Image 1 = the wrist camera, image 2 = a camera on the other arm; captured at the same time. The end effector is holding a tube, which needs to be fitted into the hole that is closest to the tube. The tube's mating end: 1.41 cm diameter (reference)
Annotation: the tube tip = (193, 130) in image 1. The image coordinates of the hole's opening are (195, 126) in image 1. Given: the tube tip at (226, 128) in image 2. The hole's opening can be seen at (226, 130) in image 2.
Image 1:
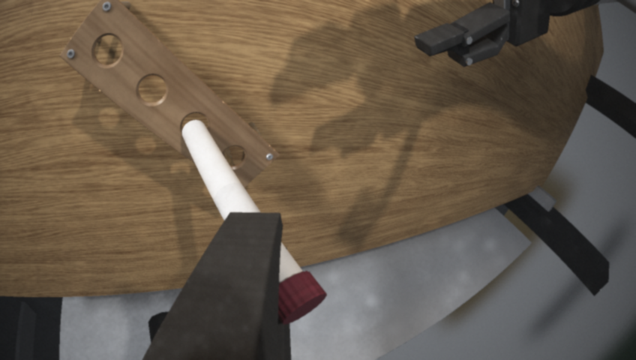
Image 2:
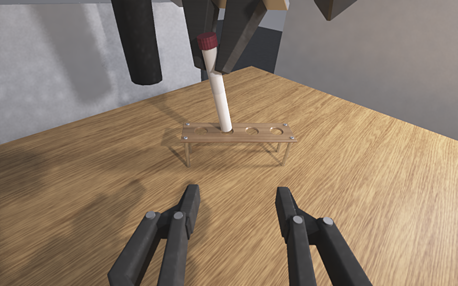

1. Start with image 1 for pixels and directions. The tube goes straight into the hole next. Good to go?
No. Swing the tube's rear end 11.3 deg left and 6.9 deg towards the camera, pivoting on its tip. Shift the tube 1.4 mm right and 1.4 mm towards the camera. Then guide it straight in.
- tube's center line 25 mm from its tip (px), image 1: (206, 155)
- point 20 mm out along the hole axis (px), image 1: (197, 143)
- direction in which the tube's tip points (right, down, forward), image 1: [-0.59, -0.62, 0.52]
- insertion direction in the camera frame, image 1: [-0.44, -0.58, 0.69]
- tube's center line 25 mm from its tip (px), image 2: (223, 113)
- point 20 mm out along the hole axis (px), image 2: (227, 117)
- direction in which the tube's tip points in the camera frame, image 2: [0.16, 0.70, 0.70]
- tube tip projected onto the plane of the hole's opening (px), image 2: (226, 129)
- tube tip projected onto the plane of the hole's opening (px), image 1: (193, 129)
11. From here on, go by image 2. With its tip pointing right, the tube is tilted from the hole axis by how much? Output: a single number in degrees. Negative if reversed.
12.0
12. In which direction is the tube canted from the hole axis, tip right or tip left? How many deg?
12.0 deg right
